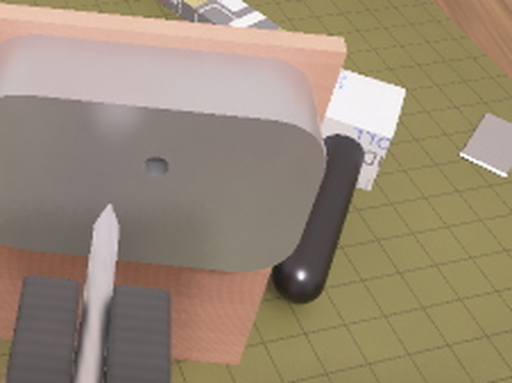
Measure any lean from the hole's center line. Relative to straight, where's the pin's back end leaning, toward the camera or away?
It's leaning toward the camera.
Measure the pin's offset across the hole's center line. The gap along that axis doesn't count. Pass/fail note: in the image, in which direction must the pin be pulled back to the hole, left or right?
Right
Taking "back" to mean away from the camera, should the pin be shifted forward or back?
forward
